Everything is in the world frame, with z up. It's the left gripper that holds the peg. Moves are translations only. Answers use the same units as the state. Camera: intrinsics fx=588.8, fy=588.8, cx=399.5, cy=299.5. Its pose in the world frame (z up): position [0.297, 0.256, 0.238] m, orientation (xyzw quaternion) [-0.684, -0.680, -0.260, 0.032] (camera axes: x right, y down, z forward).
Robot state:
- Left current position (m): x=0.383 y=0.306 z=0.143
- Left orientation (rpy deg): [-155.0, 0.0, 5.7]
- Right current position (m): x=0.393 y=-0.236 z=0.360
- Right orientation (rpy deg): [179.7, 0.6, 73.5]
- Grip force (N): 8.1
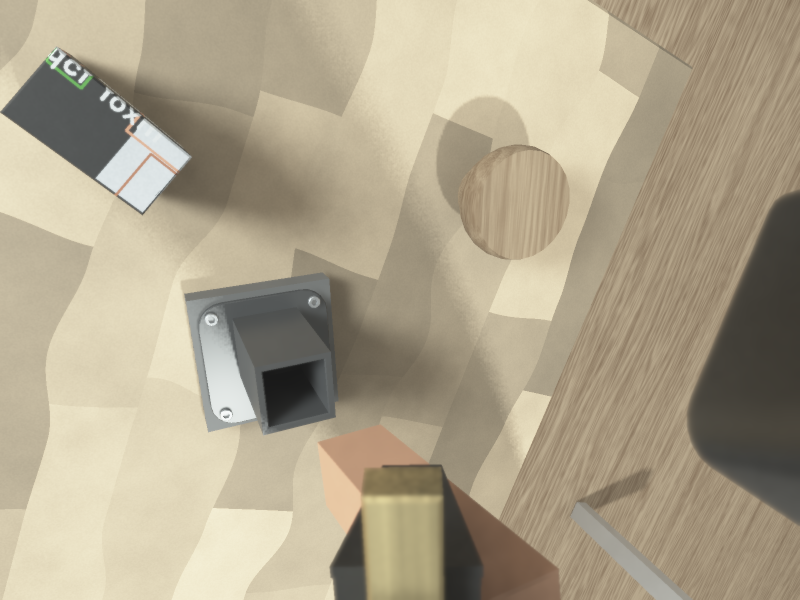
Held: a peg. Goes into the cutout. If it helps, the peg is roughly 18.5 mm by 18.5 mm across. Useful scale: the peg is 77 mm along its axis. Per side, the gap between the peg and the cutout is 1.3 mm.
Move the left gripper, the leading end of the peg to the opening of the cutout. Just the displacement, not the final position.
x=0.000 y=-0.004 z=-0.046
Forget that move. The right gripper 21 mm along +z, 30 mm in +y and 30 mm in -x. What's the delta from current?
x=-0.030 y=0.030 z=0.021
